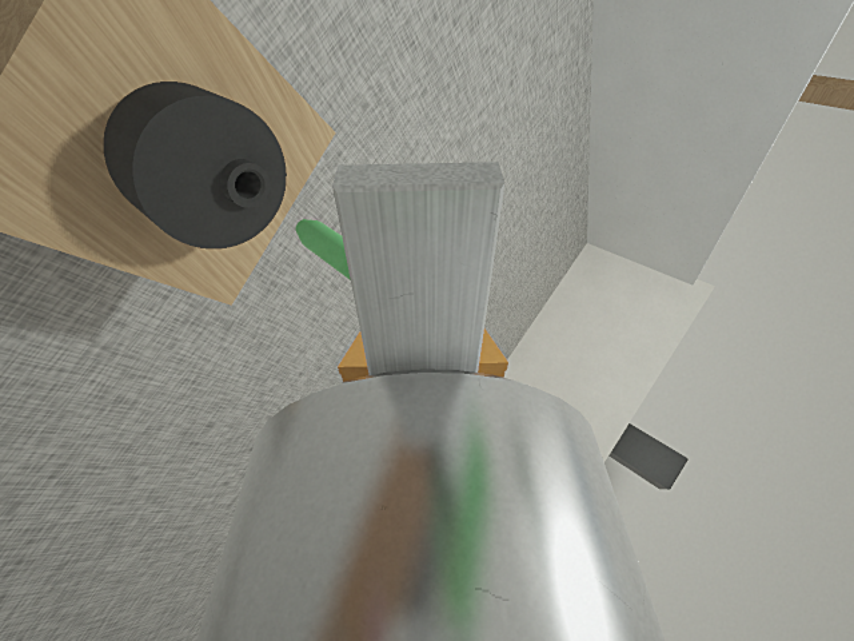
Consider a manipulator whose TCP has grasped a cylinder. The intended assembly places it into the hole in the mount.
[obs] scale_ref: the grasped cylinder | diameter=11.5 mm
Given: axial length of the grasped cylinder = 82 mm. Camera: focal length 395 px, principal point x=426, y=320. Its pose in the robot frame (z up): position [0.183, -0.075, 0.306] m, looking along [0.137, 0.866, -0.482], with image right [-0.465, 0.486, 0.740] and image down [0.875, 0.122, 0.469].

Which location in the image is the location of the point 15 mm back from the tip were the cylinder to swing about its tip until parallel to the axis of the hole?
x=326, y=241

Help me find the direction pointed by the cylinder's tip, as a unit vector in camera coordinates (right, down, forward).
[-0.71, -0.51, 0.49]

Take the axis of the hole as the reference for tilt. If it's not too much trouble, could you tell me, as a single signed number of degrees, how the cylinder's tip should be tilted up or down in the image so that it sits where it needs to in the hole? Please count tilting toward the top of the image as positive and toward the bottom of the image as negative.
-2.7°

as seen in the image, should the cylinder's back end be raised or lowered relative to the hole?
it should be raised.

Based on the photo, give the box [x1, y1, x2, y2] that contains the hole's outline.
[236, 172, 262, 199]

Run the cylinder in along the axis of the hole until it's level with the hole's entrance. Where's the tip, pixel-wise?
x=250, y=195

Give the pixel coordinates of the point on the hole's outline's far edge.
x=260, y=192

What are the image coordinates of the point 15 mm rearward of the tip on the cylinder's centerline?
x=325, y=243

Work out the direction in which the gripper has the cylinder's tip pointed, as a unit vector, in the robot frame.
[-0.05, 0.02, -1.00]

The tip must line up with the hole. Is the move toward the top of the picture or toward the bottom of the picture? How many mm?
3.5 mm up

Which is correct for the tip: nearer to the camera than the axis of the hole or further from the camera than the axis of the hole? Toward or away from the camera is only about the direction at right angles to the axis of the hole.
further

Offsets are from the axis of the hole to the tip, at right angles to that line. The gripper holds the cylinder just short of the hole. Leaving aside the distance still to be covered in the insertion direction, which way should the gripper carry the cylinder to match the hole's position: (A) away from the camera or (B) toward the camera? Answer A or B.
B

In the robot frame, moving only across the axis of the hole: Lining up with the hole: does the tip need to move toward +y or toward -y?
-y

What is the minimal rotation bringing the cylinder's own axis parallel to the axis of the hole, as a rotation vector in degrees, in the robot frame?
[-1, -3, 0]

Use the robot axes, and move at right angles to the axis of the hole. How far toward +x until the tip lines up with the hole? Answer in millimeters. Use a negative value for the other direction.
-3.7

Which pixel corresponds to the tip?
x=303, y=227

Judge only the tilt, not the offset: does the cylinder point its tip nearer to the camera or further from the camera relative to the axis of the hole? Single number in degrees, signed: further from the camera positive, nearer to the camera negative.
0.9

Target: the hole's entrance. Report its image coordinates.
x=249, y=186
